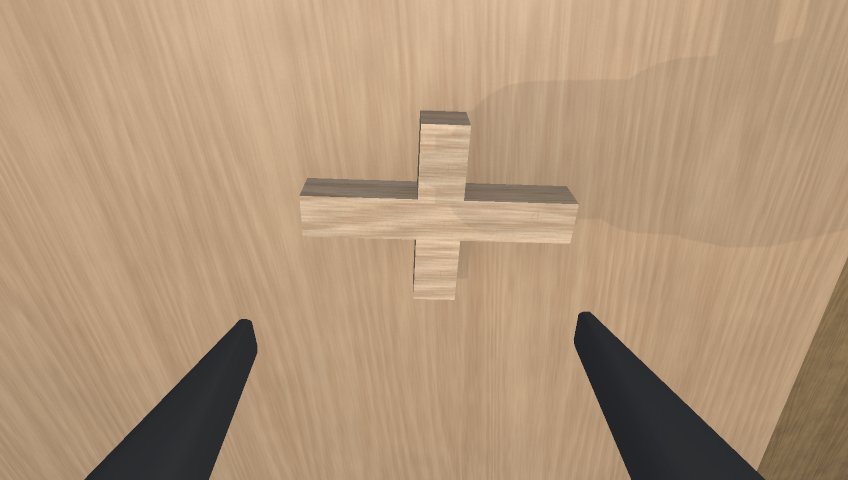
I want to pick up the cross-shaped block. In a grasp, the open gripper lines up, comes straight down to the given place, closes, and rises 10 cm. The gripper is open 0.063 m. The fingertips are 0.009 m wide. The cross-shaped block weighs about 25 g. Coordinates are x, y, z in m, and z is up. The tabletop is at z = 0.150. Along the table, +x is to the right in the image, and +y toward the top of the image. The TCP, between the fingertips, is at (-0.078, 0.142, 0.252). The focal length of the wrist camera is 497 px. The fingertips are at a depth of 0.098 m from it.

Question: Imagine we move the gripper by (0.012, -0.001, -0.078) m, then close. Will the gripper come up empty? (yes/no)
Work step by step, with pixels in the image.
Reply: Open fingertips: (353, 179) and (542, 176)
Their height above the table: 0.025 m
Way in: clear.
Between the pads: nothing. They close 0.009 m short of it.
Answer: yes

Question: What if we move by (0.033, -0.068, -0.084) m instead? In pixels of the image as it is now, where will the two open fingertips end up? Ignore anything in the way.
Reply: (419, 325) and (572, 322)

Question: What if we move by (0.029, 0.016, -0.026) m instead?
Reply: (403, 199) and (680, 194)

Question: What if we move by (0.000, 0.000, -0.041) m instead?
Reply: (296, 232) and (531, 228)

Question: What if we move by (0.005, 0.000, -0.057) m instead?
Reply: (324, 205) and (537, 201)
